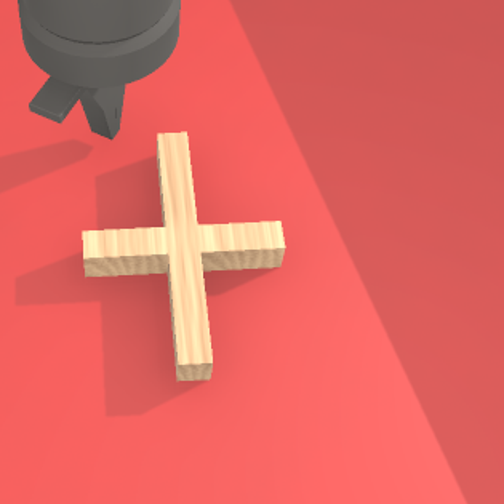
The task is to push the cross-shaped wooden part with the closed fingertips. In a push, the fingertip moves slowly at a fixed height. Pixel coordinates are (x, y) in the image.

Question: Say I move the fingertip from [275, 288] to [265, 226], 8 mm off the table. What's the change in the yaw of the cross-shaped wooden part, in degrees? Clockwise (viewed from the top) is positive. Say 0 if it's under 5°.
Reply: -24
